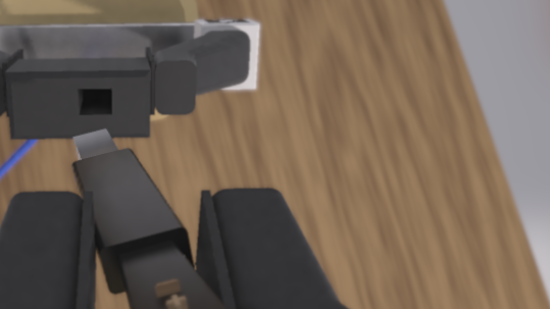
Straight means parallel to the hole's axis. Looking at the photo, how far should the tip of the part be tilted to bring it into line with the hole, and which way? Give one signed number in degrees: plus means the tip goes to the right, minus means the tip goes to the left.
9.3°
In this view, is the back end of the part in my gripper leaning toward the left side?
No
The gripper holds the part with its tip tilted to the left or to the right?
The tip is tilted to the left.
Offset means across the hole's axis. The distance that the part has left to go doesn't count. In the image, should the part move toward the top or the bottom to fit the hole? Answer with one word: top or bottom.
top
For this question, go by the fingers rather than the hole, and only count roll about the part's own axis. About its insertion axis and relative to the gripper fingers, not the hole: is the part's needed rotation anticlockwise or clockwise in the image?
clockwise
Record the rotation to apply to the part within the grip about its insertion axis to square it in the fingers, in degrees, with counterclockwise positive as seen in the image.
-11.2°
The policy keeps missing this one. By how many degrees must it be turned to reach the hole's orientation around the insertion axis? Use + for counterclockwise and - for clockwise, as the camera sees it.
-11.2°
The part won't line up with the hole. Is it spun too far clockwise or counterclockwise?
It's spun 11.2° too far counterclockwise.
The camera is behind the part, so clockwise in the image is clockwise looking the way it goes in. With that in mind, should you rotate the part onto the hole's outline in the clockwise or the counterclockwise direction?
Rotate it in the clockwise direction.
